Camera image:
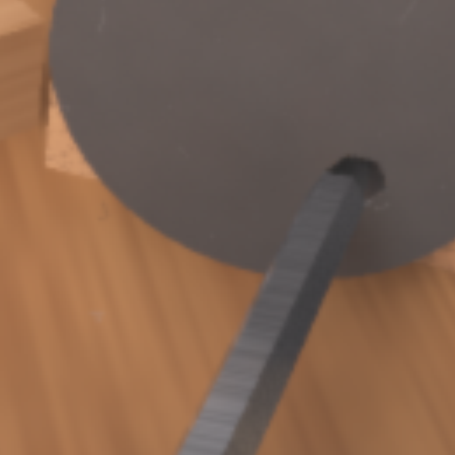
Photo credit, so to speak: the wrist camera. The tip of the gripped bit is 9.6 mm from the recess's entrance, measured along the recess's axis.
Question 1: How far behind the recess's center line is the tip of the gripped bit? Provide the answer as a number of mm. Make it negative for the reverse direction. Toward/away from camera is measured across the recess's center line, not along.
-5.0

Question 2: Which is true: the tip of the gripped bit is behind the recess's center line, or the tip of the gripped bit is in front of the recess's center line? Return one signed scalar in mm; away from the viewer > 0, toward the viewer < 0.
-5.0

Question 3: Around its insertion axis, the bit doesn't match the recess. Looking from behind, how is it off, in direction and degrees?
Counter-clockwise by 13°

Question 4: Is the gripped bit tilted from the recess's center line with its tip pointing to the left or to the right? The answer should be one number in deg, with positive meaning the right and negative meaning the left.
8

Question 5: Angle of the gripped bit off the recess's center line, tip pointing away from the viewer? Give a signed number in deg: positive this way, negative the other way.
8

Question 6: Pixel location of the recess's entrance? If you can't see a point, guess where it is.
(356, 180)

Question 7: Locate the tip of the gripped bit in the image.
(337, 196)

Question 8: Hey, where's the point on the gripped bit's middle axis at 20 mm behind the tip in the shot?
(291, 293)

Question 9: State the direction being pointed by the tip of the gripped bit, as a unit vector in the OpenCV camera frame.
[0.22, -0.59, 0.78]

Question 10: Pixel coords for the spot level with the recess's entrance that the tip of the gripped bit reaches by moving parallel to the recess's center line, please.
(346, 144)
